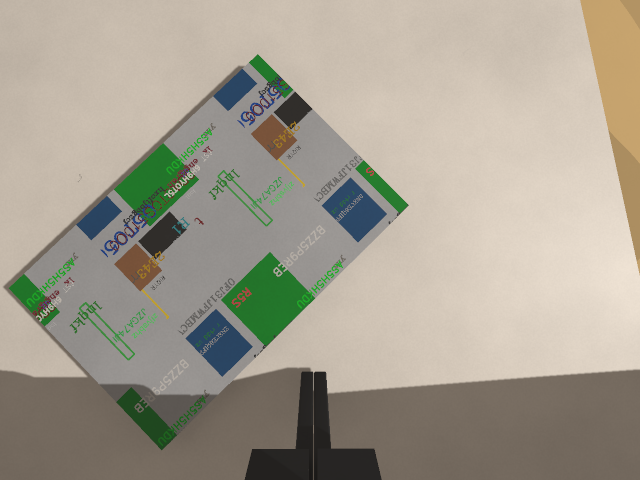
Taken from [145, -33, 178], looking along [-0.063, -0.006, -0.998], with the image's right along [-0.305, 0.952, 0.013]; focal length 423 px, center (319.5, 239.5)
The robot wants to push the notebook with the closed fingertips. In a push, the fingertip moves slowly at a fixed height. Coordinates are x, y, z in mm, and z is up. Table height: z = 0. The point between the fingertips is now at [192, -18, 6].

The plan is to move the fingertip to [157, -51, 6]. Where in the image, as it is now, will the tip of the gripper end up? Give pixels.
[262, 282]

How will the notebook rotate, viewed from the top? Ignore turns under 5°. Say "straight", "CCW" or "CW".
CCW

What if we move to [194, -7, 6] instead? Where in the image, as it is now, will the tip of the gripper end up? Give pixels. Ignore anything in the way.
[339, 406]

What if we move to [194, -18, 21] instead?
[312, 408]
